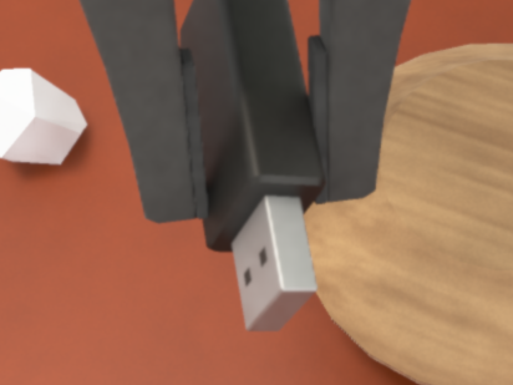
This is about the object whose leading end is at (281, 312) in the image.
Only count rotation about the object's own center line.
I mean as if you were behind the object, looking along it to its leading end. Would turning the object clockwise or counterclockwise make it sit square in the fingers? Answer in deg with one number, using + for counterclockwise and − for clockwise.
-19
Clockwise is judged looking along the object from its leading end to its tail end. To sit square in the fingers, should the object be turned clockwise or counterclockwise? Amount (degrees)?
counterclockwise, 19°
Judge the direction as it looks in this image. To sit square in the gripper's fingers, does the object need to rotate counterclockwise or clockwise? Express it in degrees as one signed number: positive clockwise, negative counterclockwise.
-19
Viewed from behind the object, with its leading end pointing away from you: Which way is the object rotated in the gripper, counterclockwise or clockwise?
counterclockwise
